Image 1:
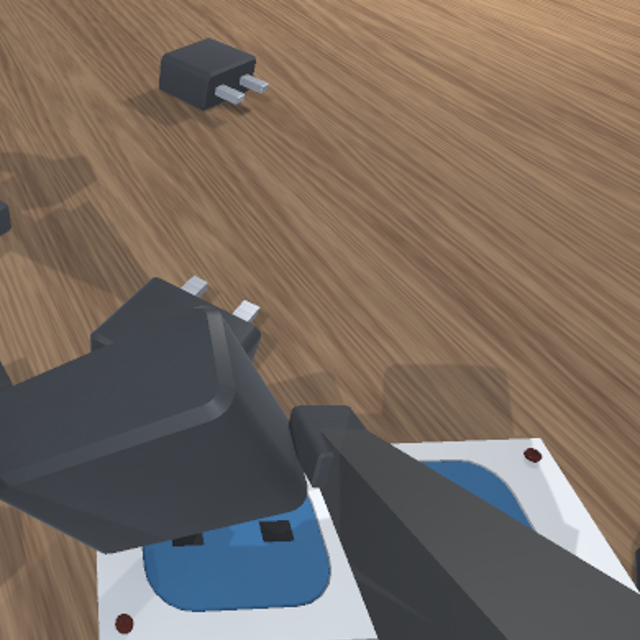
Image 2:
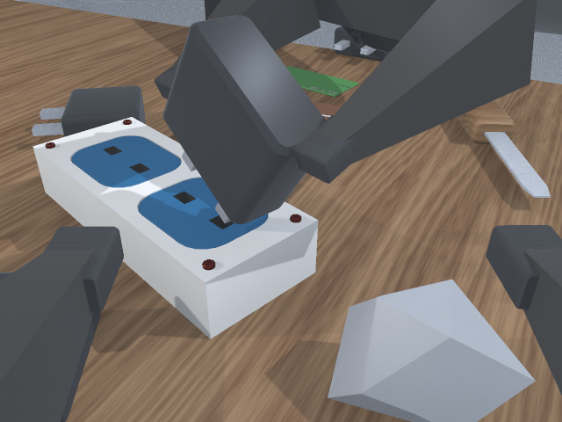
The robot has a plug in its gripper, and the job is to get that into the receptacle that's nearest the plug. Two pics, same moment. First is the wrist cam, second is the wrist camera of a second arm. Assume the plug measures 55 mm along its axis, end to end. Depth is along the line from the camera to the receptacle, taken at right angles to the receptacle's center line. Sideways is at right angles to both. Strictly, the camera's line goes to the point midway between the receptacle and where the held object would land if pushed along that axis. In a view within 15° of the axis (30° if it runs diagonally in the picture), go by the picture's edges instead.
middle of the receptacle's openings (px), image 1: (231, 533)
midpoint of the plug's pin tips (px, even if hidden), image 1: (222, 515)
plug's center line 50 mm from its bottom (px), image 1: (103, 412)
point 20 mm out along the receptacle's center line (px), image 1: (250, 496)
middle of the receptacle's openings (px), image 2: (202, 209)
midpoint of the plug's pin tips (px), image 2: (207, 188)
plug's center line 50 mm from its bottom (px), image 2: (257, 89)
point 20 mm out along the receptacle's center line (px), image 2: (197, 158)
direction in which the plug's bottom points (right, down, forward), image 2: [-0.38, 0.49, 0.79]
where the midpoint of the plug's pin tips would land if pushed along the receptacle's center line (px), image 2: (209, 213)
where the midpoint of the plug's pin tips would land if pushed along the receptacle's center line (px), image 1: (214, 533)
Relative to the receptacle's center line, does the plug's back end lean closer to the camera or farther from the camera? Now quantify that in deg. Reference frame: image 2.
closer, 28°
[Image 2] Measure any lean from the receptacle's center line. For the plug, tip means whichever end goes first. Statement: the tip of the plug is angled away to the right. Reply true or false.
false
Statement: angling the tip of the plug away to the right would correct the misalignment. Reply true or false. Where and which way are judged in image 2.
true
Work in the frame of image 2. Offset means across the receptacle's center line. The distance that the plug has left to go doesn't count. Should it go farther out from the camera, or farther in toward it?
Farther out from the camera, 3.5 mm.
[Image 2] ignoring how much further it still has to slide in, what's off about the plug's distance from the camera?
it's too close
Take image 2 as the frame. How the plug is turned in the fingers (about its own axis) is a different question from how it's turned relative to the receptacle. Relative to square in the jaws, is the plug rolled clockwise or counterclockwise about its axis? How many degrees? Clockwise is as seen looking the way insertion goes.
0°
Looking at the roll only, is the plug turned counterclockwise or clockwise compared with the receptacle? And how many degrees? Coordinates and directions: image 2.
clockwise, 2°
